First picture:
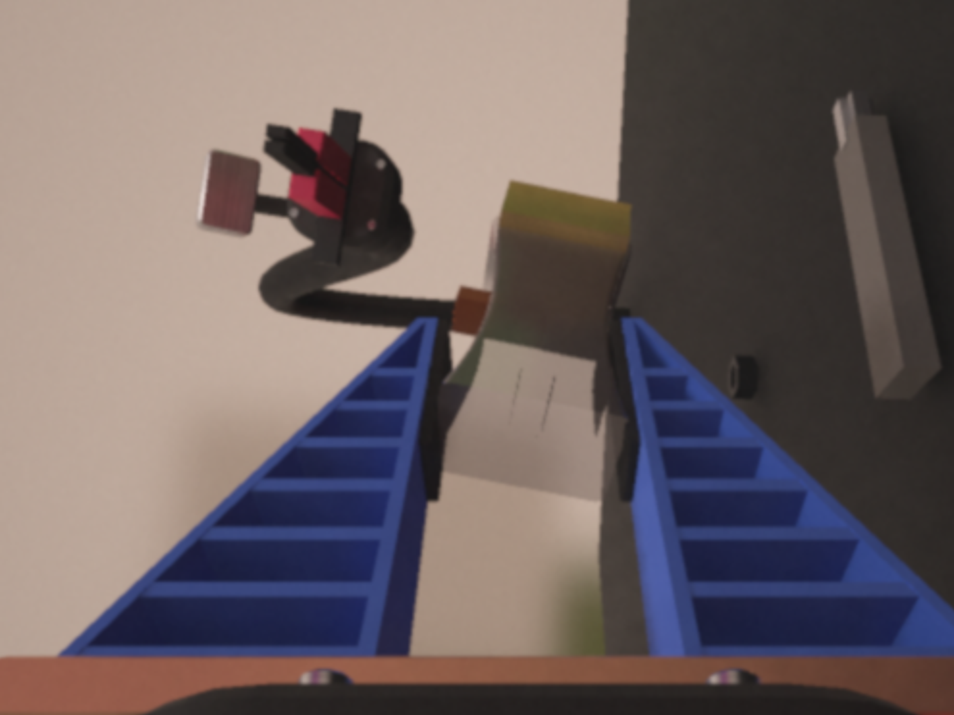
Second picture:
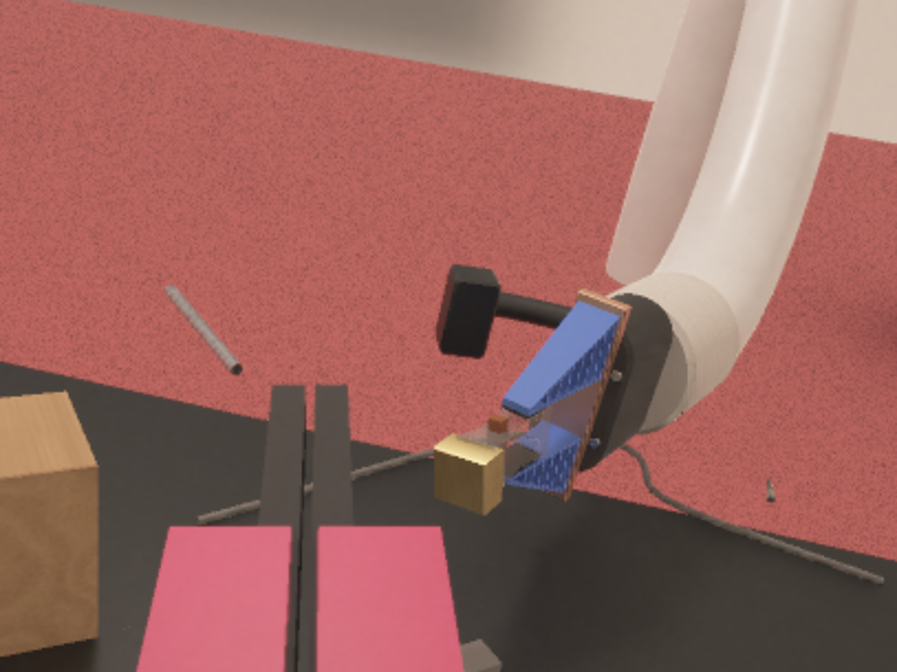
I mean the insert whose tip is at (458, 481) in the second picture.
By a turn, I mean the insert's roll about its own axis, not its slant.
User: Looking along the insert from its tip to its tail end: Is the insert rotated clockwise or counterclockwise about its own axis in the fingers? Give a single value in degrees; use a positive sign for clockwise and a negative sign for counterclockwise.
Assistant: -9
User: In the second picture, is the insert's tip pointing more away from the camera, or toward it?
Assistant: Toward
